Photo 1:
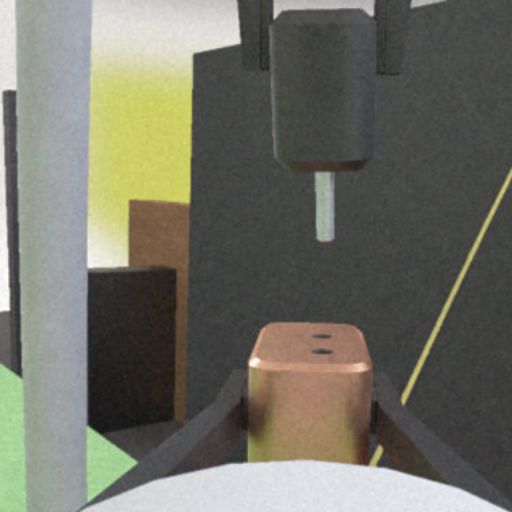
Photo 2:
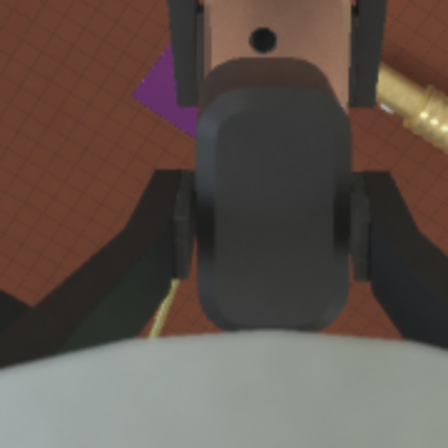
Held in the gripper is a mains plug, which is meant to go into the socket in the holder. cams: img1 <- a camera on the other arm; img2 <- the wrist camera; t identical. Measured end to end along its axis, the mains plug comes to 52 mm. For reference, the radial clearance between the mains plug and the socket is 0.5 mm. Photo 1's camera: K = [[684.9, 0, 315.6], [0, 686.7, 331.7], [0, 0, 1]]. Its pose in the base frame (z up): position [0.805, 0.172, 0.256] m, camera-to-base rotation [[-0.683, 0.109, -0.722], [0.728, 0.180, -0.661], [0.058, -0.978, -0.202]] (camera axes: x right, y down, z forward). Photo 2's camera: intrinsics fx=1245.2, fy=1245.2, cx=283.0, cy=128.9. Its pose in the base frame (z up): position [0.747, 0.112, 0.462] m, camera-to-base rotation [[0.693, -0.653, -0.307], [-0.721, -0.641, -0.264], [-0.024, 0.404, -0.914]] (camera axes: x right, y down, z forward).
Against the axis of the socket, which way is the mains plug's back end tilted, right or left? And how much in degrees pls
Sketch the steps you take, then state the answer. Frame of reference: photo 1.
Tip at (325, 230)
50 mm back along its center line: (322, 21)
If it were straight, that would be at (331, 26)
The difference has a component of 9.2 px left
At about 4.14 px/mm, that's 9.2 / 4.14 = 2.2 mm
Its back end leans asin(2.2 / 50) = 3° that way, so its tip points right
So: left, 3 degrees

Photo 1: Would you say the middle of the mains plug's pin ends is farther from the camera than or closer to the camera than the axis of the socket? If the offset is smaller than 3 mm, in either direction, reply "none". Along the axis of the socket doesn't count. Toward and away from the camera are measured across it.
none

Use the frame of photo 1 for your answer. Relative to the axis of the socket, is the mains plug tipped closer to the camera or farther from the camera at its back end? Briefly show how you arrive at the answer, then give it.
If it were straight, the mains plug would be seen about 87° from end-on
It's seen about 75° from end-on
Its back end leans 87 - 75 = 12° closer to the camera, so its tip points farther from the camera
So: closer

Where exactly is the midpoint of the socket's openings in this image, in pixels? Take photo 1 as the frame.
(321, 343)

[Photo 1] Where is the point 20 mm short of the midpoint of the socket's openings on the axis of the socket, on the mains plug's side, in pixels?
(324, 270)

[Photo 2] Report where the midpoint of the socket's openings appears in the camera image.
(263, 82)

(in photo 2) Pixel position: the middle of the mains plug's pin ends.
(261, 142)

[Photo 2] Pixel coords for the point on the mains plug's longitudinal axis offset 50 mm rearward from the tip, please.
(274, 216)

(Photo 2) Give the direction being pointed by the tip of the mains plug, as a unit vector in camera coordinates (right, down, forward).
[-0.05, -0.22, 0.98]

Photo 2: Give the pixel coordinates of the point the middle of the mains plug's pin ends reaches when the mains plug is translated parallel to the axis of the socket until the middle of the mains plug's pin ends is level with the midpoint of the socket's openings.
(263, 82)

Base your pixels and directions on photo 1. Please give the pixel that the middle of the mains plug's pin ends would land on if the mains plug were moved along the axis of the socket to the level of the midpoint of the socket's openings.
(321, 343)

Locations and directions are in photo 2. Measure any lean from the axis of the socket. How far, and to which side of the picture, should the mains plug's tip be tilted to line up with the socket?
2° to the right
